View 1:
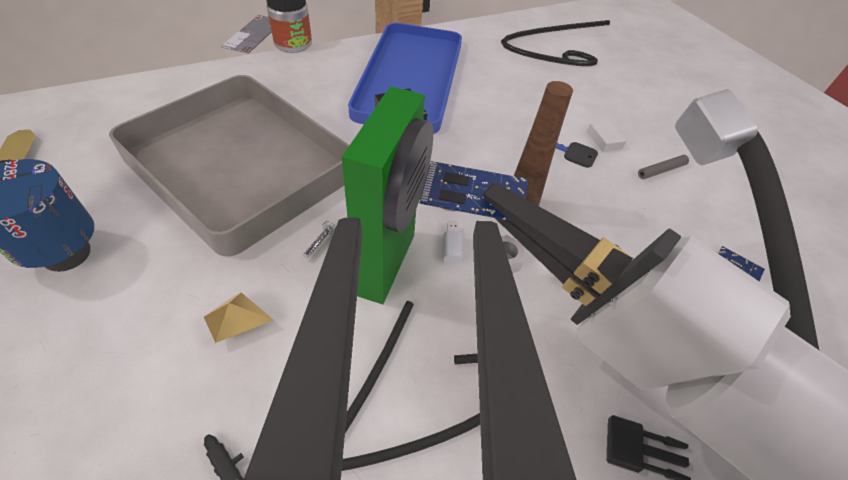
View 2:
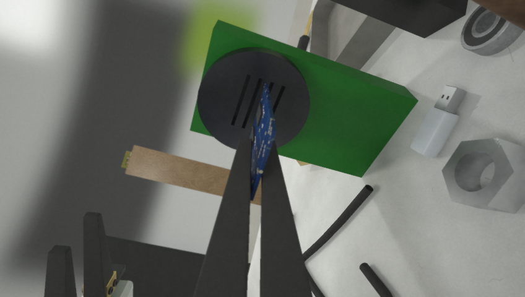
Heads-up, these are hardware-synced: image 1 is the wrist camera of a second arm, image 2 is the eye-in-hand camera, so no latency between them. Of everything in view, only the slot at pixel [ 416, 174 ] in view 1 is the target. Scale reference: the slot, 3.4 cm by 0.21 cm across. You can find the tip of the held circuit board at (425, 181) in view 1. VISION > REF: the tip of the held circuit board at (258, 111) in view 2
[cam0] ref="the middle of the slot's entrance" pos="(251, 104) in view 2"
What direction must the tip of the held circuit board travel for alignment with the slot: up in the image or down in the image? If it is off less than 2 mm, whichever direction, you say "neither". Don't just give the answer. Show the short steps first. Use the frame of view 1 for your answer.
Tip at (425, 181), slot at (416, 174)
Gap along the axis ≈ 5.3 mm
Pushed straight in, it lands at (416, 179)
Its miss has a component of 4.9 px down in the image
Scale that way ≈ 1.73 px/mm
Offset = 4.9 / 1.73 = 2.8 mm
Answer: up
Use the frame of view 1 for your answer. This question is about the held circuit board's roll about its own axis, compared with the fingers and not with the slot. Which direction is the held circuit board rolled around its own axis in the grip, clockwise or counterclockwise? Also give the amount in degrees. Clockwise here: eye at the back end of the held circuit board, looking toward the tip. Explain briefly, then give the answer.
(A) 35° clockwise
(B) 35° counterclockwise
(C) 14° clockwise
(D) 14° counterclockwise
Across its tip, its midline runs from (419, 202) to (430, 161)
Square in the fingers, that would run from (419, 206) to (431, 157)
So it's rolled about 14° clockwise
Answer: C
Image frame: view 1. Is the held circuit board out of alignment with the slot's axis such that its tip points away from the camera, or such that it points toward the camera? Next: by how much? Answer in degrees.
toward, 5°
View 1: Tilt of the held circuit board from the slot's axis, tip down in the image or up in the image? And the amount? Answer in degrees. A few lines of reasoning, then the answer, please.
Tip at (425, 181)
30 mm back along its center line: (476, 191)
If it were straight, that would be at (475, 195)
The difference has a component of 4.5 px up in the image
At about 1.75 px/mm, that's 4.5 / 1.75 = 2.6 mm
Its back end leans asin(2.6 / 30) = 5° that way, so its tip points down in the image
Answer: down, 5°
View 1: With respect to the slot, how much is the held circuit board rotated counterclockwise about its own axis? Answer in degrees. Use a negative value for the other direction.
3
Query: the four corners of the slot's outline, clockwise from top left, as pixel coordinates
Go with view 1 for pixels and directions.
(426, 154), (425, 157), (407, 195), (407, 192)
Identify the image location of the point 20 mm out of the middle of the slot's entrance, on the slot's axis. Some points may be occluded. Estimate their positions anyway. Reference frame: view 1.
(450, 183)
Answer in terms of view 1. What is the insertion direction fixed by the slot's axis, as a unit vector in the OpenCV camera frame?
[-0.95, -0.28, 0.15]
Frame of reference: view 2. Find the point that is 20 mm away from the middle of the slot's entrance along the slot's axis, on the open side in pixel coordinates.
(250, 122)
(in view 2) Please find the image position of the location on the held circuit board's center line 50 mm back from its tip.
(261, 156)
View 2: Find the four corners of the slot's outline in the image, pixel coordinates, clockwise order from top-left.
(259, 77), (262, 79), (244, 128), (241, 127)
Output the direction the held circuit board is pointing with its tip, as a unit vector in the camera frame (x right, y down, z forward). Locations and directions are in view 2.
[-0.04, -0.50, 0.87]
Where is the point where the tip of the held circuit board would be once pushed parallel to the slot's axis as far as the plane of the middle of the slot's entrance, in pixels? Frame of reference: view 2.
(258, 106)
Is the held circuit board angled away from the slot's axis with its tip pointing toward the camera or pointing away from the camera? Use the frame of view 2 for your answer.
away
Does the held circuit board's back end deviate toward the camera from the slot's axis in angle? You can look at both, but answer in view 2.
yes
